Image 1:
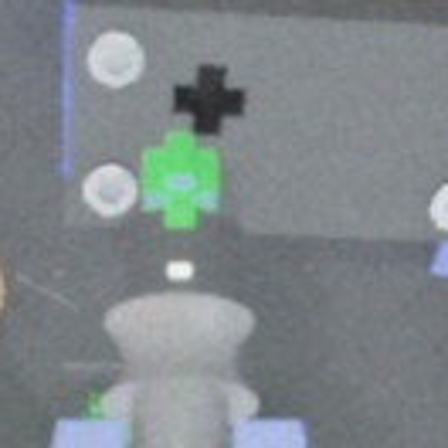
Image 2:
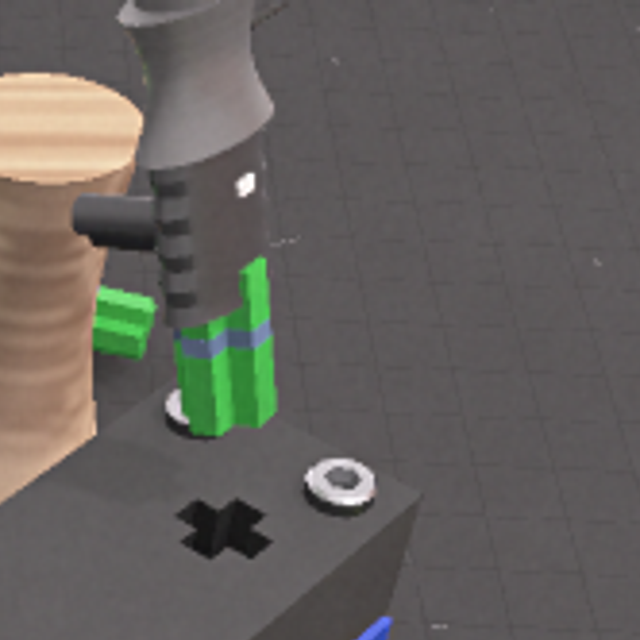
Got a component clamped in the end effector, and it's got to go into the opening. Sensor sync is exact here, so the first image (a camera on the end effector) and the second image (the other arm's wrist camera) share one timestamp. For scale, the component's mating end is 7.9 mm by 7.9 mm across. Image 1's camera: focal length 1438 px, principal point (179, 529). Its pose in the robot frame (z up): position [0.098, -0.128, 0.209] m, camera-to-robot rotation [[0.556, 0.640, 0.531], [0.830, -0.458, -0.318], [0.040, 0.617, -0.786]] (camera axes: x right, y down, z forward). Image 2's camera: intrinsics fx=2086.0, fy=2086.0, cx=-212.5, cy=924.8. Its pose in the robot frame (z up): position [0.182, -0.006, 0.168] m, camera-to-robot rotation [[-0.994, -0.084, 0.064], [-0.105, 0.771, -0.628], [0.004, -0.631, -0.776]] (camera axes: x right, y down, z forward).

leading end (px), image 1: (179, 159)
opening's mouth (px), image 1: (209, 101)
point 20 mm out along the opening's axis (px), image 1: (219, 172)
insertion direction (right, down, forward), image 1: [-0.04, -0.62, 0.79]
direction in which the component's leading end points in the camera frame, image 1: [0.00, -0.83, 0.56]
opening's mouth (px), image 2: (223, 528)
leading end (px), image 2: (228, 415)
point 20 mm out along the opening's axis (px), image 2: (263, 340)
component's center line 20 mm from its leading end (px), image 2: (209, 193)
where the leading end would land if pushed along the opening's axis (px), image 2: (213, 491)
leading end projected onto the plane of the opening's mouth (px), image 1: (176, 130)
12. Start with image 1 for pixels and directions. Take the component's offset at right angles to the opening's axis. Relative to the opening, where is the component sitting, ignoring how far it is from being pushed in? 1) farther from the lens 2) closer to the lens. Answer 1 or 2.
1
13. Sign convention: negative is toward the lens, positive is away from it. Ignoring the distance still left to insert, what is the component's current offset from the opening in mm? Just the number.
3.0
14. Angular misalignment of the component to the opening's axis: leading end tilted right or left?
right
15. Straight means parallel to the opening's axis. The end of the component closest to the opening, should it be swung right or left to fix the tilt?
It should be swung left.
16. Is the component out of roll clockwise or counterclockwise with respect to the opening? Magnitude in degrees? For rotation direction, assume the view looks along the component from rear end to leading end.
counterclockwise, 4°
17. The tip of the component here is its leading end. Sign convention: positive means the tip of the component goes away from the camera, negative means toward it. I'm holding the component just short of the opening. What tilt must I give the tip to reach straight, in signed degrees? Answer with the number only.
17
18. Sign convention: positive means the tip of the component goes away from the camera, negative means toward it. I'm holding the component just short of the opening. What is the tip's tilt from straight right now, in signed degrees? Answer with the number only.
-17
